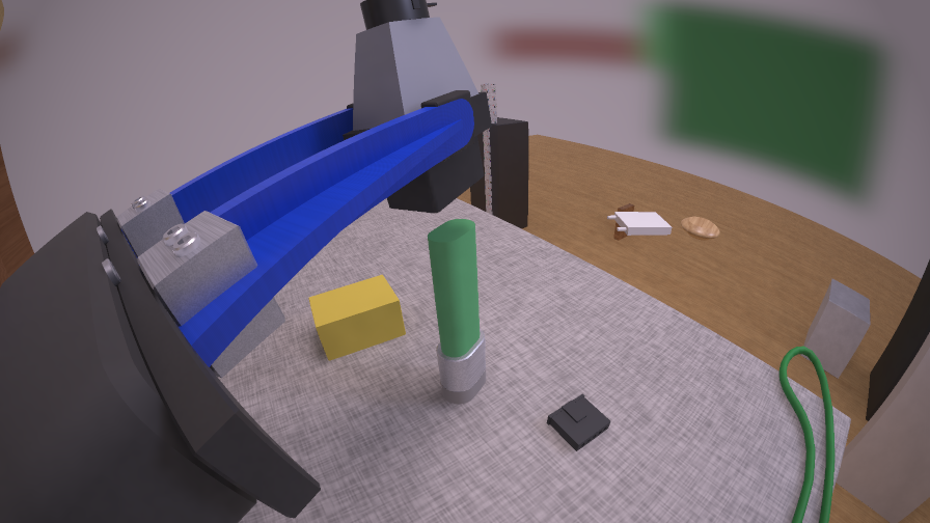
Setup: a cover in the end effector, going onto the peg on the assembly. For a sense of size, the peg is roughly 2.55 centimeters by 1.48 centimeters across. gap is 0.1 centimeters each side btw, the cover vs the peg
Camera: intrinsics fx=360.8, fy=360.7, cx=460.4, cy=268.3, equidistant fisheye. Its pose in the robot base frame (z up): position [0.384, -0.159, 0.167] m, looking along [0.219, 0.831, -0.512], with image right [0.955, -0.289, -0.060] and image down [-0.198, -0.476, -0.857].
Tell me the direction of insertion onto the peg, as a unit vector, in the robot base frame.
[0.00, 0.00, -1.00]
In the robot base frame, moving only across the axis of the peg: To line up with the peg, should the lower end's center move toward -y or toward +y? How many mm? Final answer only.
2.9 mm +y
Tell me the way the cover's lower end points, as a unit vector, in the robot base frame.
[0.14, 0.04, -0.99]
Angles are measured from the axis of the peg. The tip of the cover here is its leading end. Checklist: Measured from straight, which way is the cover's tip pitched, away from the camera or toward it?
The tip is pitched 4° away from the camera.
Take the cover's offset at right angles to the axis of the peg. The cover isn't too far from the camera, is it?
No, it isn't.
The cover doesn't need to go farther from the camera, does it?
Yes, it does.
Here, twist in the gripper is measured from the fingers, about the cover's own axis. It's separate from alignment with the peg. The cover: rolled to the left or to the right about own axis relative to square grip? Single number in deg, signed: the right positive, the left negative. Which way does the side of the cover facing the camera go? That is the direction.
0
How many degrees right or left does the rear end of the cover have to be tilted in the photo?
7° right.
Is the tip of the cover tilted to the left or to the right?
The tip is tilted to the right.
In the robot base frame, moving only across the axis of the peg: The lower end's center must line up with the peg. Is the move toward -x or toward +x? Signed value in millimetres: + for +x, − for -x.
5.0
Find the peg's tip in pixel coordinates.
(451, 229)
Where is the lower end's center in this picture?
(438, 190)
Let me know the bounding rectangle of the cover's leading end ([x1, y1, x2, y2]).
[387, 172, 485, 214]
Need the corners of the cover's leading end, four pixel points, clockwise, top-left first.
(387, 208), (438, 172), (485, 175), (437, 214)
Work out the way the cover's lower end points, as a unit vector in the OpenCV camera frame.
[0.18, 0.80, 0.57]
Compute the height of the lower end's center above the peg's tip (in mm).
19.6
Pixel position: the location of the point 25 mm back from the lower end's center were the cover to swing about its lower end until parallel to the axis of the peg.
(433, 130)
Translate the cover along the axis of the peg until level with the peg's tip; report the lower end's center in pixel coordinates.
(442, 234)
